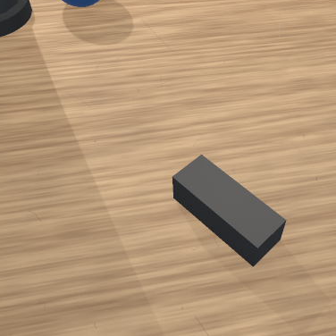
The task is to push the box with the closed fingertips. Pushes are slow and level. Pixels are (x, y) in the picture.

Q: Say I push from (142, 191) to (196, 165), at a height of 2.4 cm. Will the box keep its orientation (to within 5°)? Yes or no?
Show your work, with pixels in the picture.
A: In the picture, it goes mostly right.
The center of mass is at (226, 208). Projected to the push's height, it's at (227, 201).
The push's line passes above the center of mass.
Pushing right, above the center of mass, turns it clockwise.
Answer: No
